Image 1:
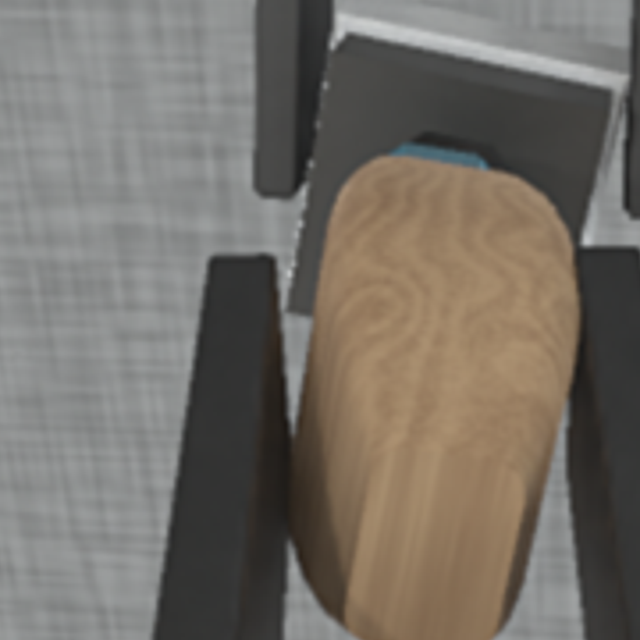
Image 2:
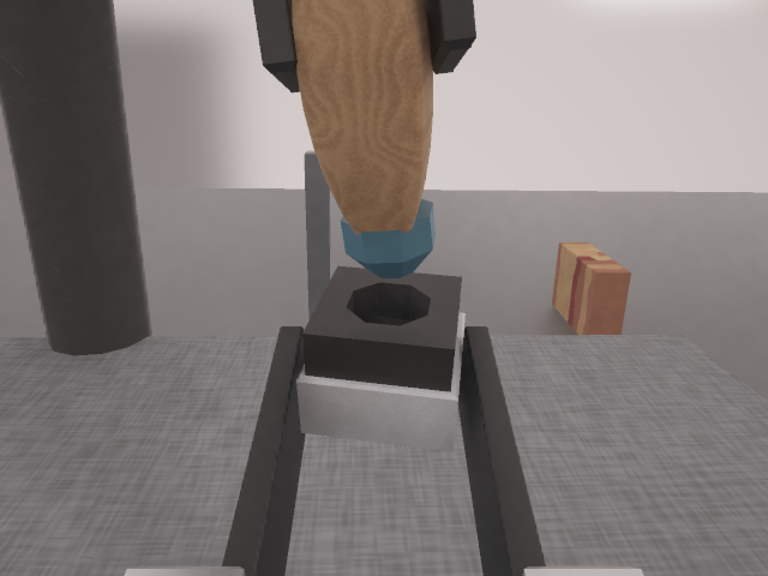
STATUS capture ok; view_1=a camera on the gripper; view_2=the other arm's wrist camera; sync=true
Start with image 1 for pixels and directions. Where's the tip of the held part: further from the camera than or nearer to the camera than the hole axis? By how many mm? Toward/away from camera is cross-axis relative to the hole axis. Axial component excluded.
nearer, 3 mm
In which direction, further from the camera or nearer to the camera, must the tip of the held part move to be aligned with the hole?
further
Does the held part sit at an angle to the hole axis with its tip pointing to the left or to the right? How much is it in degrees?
left, 7.3 degrees
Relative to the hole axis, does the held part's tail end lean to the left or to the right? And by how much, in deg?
right, 7.3 degrees
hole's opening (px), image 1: (443, 214)
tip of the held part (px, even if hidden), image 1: (425, 213)
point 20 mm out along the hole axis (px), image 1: (419, 282)
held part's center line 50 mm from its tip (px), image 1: (431, 455)
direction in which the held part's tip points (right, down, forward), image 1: [-0.03, -0.31, 0.95]
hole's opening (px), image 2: (389, 302)
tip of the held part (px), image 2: (394, 269)
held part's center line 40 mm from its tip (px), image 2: (367, 45)
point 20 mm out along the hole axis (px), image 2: (390, 210)
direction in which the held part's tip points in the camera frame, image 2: [0.12, 0.88, 0.47]
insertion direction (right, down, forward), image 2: [-0.01, 0.87, 0.49]
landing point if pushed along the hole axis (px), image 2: (393, 310)
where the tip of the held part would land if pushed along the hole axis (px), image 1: (436, 185)
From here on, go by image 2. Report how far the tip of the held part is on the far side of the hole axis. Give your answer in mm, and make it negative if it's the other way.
-3
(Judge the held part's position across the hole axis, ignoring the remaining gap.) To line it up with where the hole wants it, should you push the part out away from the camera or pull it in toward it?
Push out
